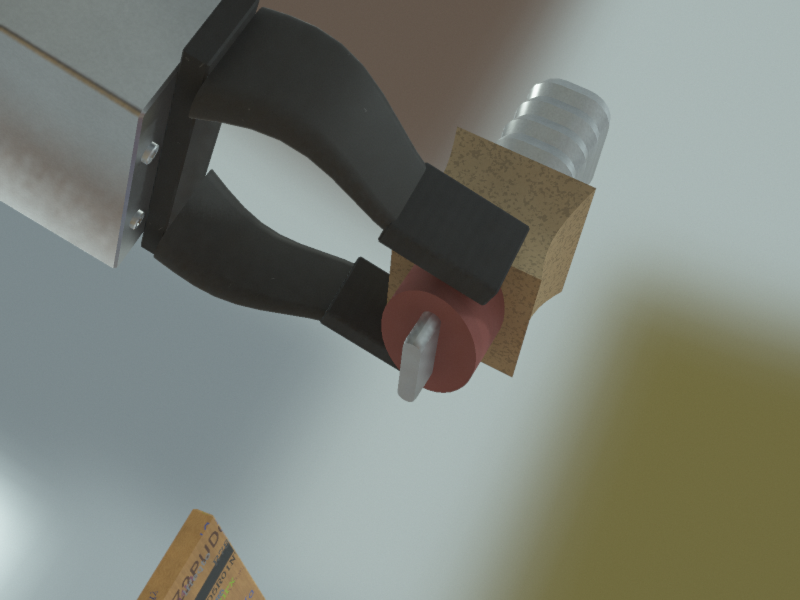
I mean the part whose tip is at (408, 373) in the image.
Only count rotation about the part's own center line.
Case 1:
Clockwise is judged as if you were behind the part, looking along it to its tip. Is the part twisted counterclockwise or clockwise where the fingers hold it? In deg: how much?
18° clockwise

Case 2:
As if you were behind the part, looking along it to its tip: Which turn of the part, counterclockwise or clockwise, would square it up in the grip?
counterclockwise

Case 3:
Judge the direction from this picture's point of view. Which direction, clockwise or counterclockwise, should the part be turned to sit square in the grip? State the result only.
clockwise

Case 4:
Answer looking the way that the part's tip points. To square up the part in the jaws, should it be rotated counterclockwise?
yes
